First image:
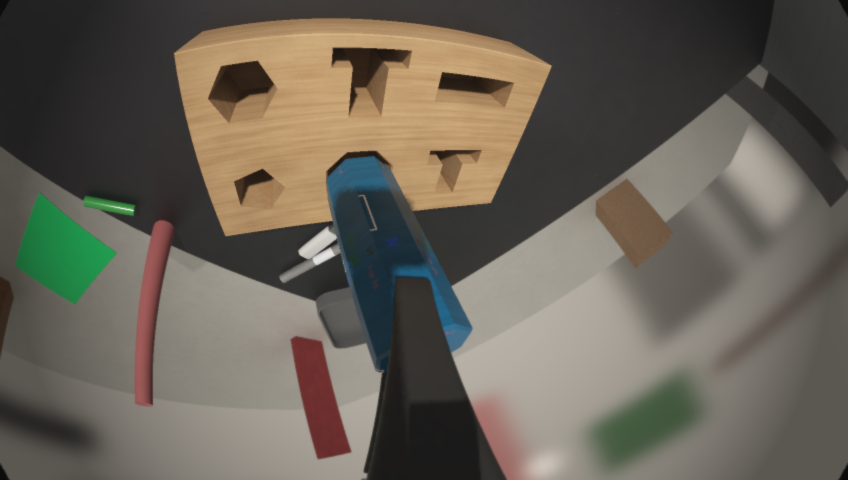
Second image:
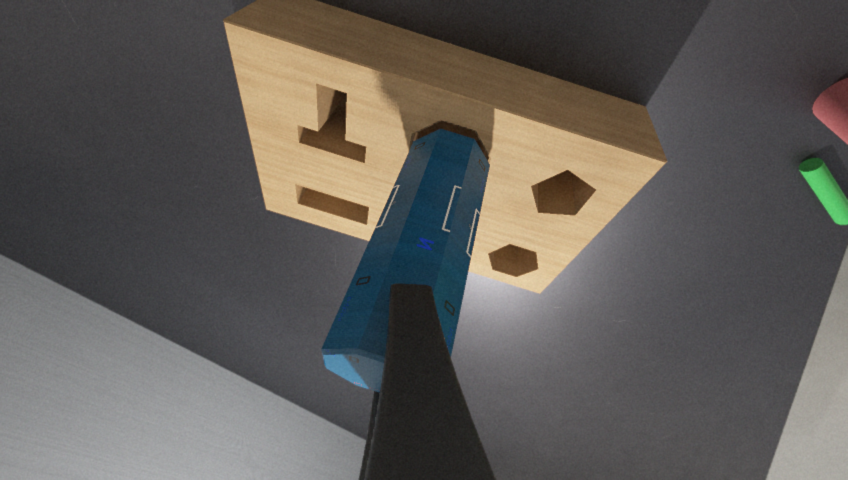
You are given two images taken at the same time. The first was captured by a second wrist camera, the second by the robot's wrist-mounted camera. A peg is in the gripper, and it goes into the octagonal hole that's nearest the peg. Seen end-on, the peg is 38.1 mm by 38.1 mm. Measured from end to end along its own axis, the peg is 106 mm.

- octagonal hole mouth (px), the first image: [359, 179]
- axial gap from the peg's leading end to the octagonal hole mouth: 4 mm
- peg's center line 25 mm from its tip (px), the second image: [437, 199]
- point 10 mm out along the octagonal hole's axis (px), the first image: [362, 190]
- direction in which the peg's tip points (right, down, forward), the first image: [-0.37, -0.72, 0.59]
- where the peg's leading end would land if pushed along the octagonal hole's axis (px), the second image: [449, 159]
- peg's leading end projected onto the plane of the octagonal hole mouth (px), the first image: [357, 180]
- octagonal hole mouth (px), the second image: [447, 159]
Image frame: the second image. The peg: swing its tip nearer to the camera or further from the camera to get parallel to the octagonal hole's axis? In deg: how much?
3 degrees further
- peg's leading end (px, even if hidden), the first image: [358, 183]
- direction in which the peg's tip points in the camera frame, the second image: [0.24, -0.77, 0.60]
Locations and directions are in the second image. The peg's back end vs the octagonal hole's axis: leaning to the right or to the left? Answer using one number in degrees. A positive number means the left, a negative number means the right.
1
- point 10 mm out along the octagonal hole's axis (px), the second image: [443, 172]
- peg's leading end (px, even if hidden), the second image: [448, 163]
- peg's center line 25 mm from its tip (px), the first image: [368, 211]
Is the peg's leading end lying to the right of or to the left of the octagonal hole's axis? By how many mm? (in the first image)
1 mm left
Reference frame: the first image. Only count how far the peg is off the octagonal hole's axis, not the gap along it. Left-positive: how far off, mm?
1 mm
